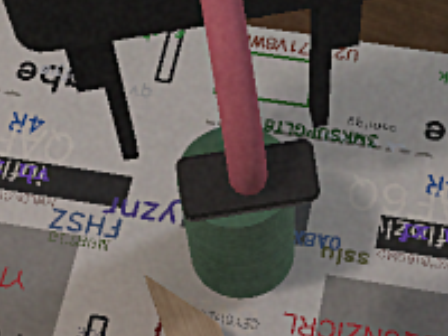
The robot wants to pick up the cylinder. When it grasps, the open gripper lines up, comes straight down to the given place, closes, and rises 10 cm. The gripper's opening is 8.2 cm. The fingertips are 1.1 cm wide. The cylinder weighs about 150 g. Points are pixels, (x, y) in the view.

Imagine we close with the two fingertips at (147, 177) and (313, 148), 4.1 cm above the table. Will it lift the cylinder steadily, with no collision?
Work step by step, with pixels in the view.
Way in: clear.
The fingers overlap it by 3.6 cm from their tips.
They meet a corner or a slope.
That's too steep for friction to hold.
Answer: No
